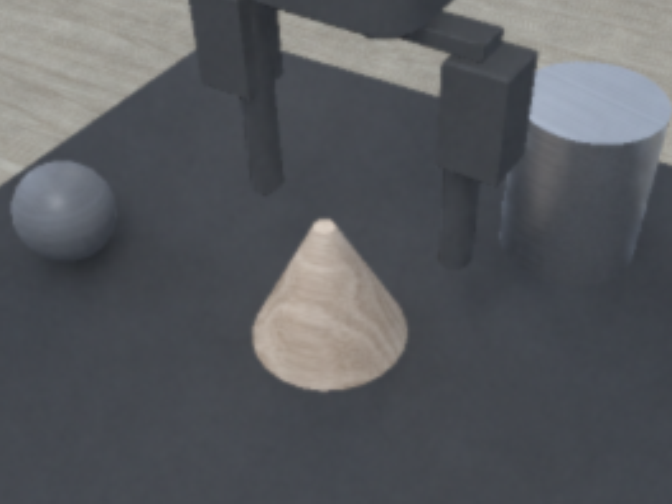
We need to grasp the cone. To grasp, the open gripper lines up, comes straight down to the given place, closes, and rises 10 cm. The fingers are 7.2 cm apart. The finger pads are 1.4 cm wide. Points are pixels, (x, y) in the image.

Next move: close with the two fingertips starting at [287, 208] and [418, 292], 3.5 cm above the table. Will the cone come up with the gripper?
No.
